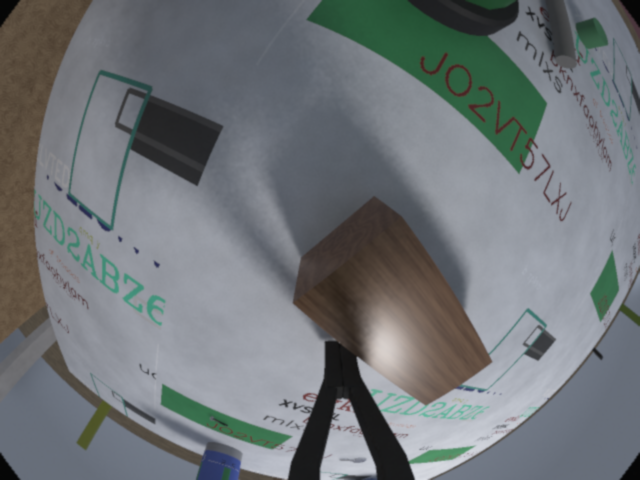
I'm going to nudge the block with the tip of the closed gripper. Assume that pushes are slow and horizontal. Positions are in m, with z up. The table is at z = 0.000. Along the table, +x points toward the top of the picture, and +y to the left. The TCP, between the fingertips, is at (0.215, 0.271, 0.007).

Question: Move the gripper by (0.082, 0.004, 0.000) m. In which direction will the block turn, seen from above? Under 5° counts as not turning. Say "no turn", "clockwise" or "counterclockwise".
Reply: clockwise
